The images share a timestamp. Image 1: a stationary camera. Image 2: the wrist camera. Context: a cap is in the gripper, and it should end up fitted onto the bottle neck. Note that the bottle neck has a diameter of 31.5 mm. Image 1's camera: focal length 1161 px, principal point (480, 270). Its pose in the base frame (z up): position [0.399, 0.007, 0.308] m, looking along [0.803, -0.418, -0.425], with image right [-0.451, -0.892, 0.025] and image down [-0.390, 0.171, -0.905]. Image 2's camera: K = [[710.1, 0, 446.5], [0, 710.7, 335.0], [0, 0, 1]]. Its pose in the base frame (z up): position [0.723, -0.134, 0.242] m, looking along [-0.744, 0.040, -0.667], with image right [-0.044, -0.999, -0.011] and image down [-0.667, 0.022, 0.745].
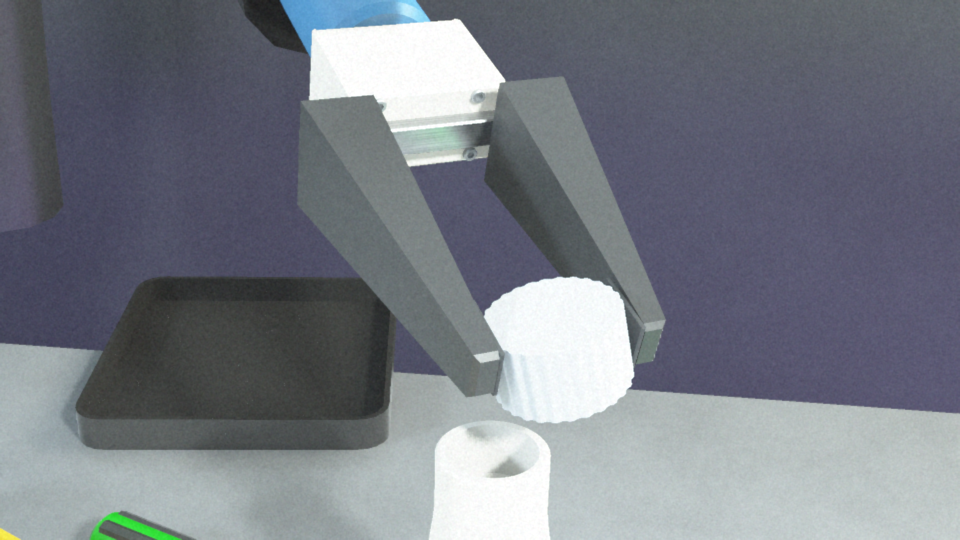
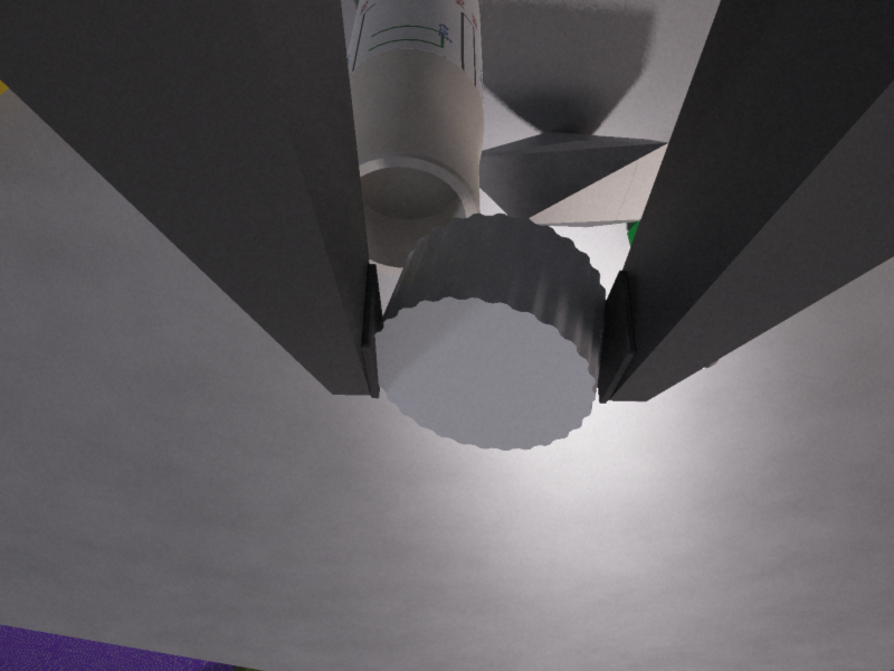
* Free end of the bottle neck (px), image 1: (492, 450)
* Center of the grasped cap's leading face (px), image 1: (563, 379)
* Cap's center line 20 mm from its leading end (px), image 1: (551, 317)
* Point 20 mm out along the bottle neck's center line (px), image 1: (494, 387)
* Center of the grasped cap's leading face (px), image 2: (502, 297)
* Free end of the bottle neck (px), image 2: (402, 220)
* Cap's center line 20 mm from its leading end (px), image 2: (480, 377)
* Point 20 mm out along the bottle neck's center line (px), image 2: (396, 290)
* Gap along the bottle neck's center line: 19.3 mm
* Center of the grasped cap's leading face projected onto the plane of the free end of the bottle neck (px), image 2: (498, 229)
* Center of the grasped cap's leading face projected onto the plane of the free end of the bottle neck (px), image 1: (559, 439)

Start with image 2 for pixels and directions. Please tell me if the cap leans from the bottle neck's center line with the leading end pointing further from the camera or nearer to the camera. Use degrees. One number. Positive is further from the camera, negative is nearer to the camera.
1

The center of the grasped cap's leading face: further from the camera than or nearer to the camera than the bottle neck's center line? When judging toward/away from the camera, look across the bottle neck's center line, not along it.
Further

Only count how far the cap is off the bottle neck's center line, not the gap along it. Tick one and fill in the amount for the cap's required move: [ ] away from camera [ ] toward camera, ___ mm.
Toward camera, 2.1 mm

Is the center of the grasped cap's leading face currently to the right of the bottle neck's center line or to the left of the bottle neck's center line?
Right
